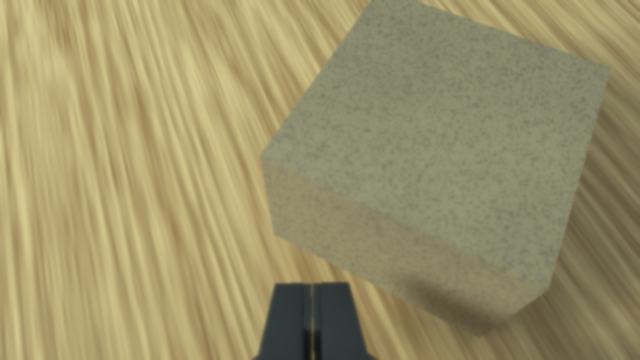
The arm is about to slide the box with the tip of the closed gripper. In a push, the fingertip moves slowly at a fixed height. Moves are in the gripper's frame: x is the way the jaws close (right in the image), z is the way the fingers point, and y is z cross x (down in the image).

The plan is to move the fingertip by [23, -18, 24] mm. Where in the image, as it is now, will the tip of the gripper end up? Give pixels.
[383, 209]

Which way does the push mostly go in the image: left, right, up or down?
up

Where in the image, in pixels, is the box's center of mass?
[427, 158]

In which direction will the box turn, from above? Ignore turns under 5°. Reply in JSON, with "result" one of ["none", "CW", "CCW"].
{"result": "none"}

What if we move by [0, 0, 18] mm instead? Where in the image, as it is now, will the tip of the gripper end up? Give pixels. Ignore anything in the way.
[311, 269]
